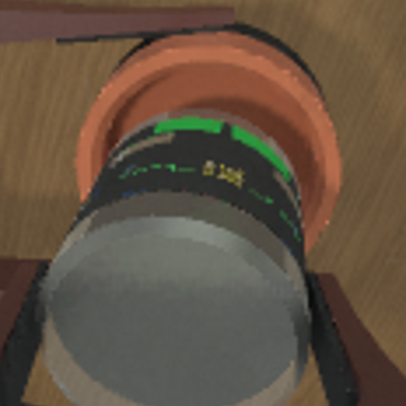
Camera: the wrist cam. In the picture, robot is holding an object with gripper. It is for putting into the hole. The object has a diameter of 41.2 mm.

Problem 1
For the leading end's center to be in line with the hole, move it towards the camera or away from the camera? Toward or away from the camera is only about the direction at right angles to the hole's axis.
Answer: Towards
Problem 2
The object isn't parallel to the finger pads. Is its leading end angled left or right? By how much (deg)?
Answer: Right, 5 degrees
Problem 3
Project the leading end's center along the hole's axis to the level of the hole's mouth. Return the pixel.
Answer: [201, 185]
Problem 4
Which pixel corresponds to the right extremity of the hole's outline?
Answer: [315, 188]
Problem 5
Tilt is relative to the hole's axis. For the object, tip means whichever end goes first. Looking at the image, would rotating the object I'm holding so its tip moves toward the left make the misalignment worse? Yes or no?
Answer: No
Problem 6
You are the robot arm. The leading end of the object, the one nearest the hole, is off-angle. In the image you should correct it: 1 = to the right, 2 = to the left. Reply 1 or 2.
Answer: 2
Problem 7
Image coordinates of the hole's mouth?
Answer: [207, 175]
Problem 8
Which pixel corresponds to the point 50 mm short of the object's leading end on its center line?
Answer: [173, 325]
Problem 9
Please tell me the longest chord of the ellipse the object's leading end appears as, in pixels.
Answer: 181 px
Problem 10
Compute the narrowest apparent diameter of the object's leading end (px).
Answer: 163 px
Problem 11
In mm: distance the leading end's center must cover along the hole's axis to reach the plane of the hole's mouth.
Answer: 8.3 mm
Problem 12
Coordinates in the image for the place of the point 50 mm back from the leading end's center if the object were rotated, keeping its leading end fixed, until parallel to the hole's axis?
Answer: [182, 325]
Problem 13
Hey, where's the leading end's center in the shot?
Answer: [199, 200]
